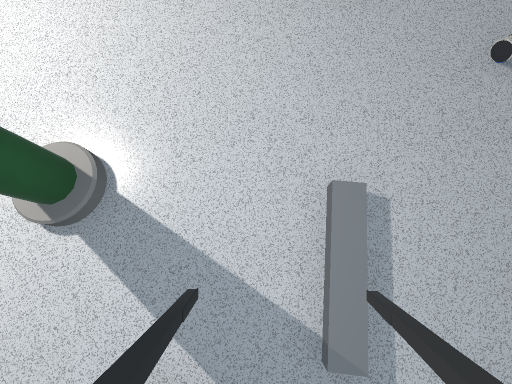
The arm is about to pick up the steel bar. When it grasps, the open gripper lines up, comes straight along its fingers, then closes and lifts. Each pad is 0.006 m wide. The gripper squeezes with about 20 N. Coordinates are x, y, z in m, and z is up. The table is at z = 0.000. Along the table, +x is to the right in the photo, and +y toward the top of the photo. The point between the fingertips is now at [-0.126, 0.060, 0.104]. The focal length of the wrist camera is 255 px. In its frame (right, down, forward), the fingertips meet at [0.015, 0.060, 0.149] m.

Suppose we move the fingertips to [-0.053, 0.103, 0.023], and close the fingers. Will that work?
No.

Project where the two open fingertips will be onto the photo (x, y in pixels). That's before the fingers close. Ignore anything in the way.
[300, 232] and [407, 233]
